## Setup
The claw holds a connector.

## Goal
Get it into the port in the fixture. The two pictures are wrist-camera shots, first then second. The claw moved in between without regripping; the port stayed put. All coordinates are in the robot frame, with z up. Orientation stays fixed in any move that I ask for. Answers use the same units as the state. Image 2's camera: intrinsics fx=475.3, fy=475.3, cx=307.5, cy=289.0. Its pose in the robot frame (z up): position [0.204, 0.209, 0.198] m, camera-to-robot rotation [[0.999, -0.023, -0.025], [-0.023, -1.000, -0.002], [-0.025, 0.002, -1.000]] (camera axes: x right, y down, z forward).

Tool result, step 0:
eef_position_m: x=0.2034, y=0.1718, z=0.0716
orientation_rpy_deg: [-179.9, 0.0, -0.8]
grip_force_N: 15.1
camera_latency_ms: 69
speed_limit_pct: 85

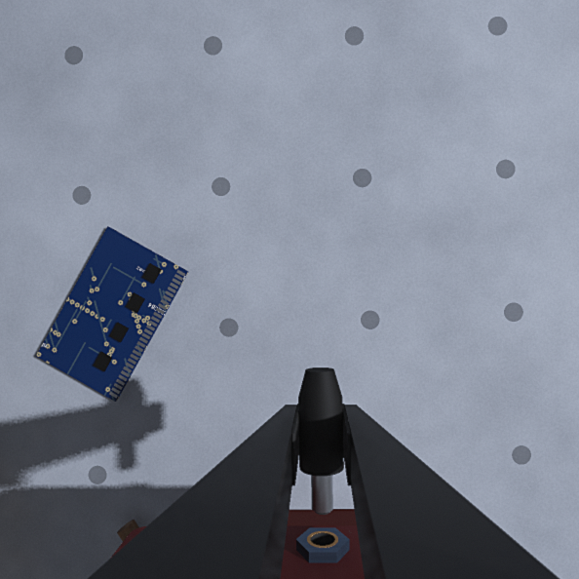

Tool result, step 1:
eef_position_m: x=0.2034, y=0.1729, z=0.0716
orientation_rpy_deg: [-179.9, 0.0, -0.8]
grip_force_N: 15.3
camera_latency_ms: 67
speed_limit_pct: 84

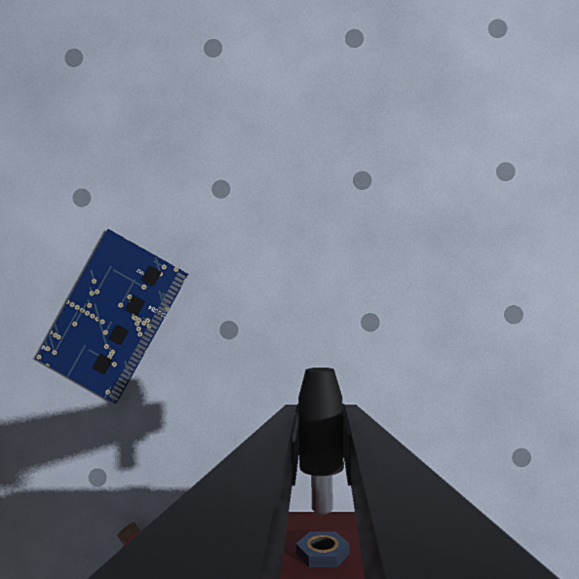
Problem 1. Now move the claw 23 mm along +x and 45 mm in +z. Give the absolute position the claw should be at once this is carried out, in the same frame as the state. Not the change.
x=0.2264, y=0.1729, z=0.1166
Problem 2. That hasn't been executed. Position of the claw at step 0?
x=0.2034, y=0.1718, z=0.0716
